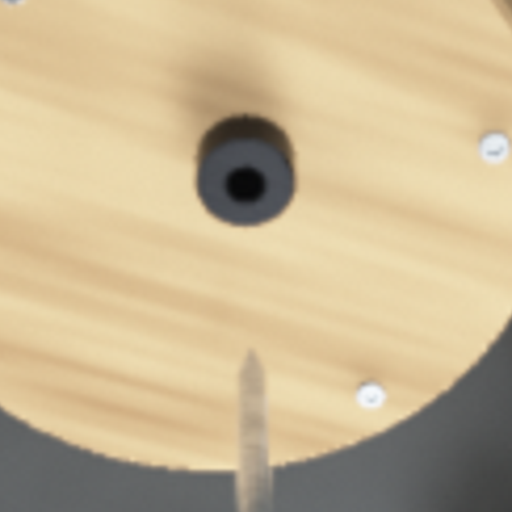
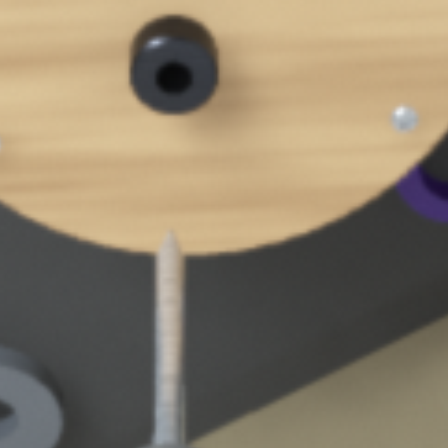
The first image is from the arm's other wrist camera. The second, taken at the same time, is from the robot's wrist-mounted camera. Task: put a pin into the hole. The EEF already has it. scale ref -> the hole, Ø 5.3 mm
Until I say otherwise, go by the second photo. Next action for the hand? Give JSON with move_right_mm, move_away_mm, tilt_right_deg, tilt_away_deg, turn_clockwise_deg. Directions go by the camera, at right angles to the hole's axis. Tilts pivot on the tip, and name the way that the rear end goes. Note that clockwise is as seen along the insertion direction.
{"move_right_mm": 0.5, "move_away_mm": -0.3, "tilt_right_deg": 0, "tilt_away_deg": 0, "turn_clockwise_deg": 0}
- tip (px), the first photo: [251, 349]
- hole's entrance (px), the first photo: [245, 185]
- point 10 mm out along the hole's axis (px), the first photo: [245, 229]
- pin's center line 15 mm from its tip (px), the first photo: [253, 435]
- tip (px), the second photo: [170, 231]
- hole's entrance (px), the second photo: [173, 78]
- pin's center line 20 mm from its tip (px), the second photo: [169, 339]
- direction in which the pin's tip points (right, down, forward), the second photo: [0.00, -0.72, 0.69]
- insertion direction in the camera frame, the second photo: [0.00, -0.72, 0.70]
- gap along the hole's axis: 34.4 mm
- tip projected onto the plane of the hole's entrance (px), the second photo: [170, 80]
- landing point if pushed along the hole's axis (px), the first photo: [250, 185]
